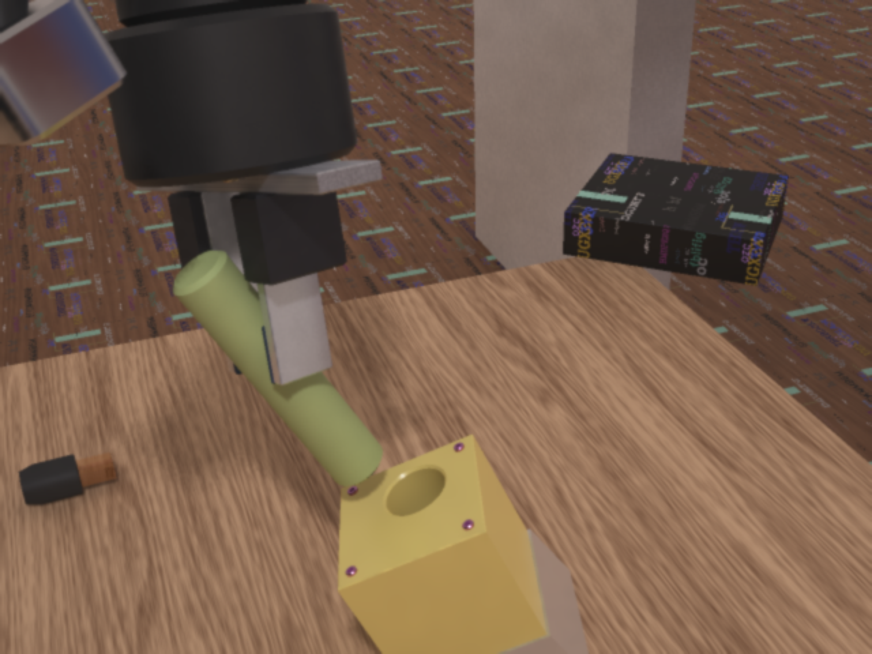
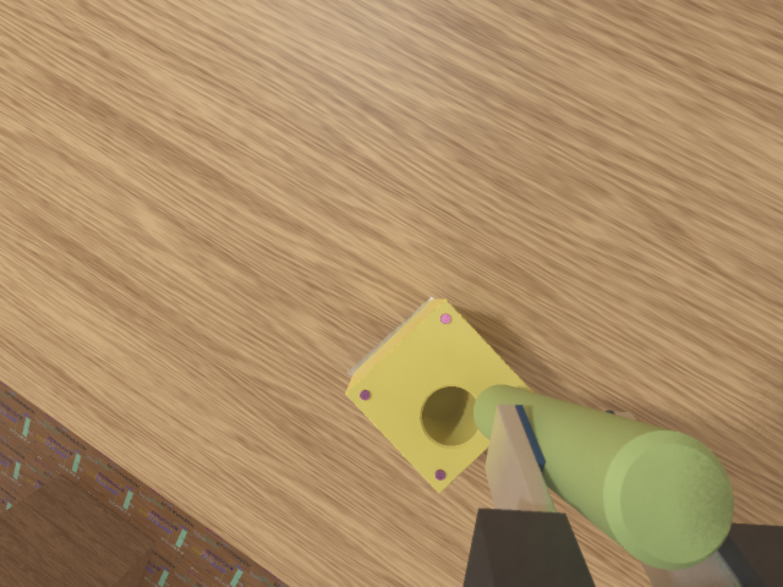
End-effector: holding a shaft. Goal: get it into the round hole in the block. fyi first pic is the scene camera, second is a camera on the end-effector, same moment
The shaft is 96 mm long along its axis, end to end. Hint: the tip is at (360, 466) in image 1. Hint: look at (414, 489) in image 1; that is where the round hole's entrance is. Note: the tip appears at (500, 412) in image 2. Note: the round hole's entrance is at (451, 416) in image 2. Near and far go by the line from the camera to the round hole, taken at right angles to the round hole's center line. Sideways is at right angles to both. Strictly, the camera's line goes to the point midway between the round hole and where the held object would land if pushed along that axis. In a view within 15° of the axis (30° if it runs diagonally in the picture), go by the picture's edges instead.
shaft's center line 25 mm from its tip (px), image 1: (322, 420)
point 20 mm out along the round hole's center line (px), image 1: (388, 449)
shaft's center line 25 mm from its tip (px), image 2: (522, 423)
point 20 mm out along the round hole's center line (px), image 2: (460, 431)
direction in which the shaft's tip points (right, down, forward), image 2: [-0.03, 0.12, 0.99]
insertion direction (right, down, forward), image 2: [-0.02, 0.02, 1.00]
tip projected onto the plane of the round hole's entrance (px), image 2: (491, 404)
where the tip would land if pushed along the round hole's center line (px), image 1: (377, 492)
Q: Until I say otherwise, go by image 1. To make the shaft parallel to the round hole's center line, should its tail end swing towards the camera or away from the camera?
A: away
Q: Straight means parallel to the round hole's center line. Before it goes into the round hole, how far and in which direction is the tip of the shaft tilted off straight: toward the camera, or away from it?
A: 2° away from the camera
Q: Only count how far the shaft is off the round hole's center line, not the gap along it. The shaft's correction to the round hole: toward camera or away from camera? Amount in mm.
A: Toward camera, 11.4 mm.
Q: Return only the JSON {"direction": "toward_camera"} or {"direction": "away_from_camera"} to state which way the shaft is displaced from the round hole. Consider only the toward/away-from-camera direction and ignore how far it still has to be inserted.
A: {"direction": "away_from_camera"}
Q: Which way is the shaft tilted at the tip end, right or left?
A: Right
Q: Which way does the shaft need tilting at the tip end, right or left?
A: Left
